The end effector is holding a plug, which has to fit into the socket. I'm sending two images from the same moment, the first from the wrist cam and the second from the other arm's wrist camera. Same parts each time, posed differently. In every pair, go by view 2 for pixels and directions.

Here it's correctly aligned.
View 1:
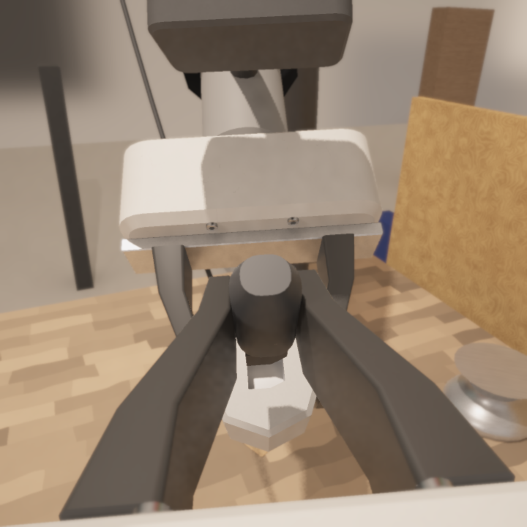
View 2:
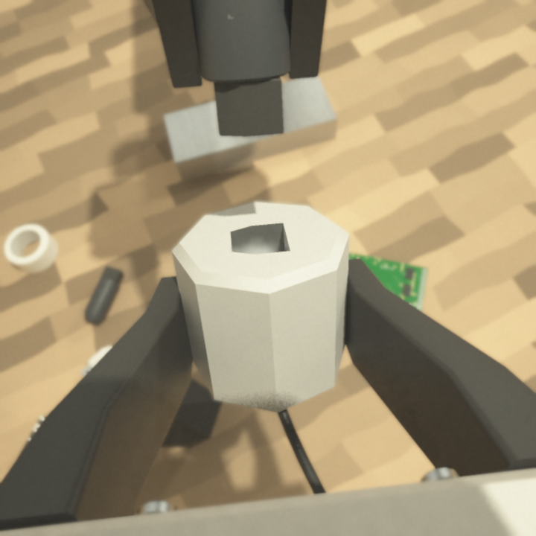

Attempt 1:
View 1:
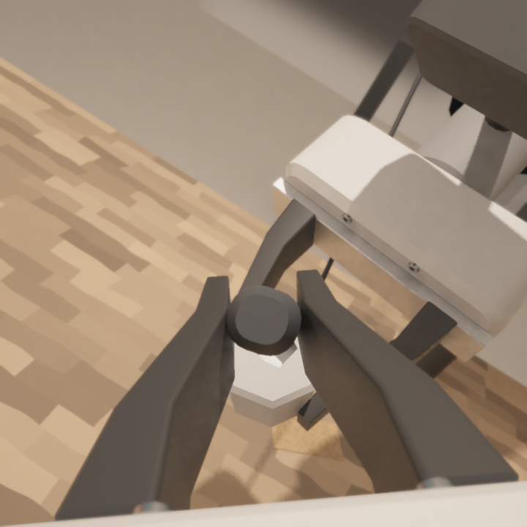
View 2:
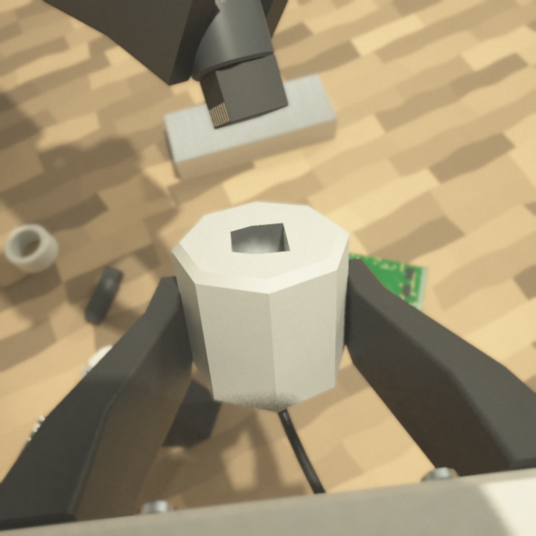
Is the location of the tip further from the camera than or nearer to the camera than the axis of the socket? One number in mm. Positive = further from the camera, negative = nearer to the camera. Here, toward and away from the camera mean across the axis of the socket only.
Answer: 3.0
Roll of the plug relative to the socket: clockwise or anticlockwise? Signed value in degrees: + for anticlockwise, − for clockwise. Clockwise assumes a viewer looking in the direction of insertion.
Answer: 26
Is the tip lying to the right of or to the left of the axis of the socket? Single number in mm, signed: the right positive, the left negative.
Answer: -0.1
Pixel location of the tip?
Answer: (248, 119)

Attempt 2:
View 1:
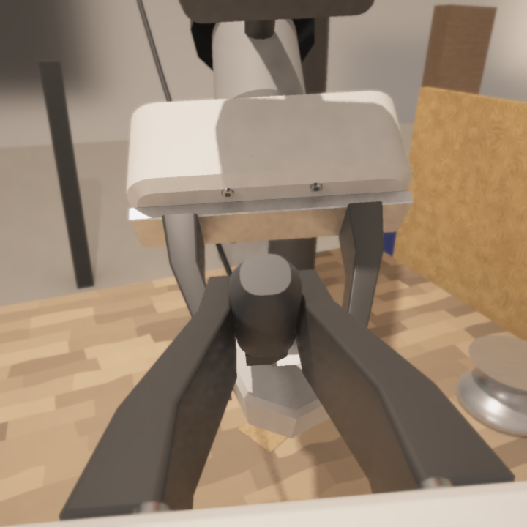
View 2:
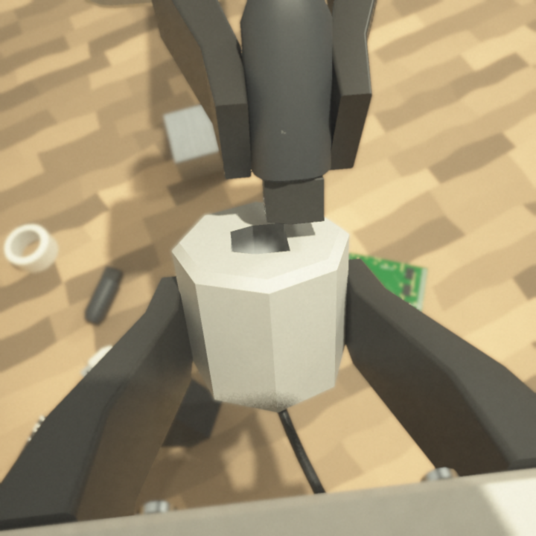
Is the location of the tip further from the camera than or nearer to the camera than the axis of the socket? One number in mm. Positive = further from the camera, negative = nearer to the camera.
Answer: 2.0
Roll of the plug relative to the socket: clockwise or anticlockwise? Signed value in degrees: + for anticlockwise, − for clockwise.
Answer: 0
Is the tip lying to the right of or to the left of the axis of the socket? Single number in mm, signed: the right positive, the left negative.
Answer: 7.9
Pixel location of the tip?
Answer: (292, 211)
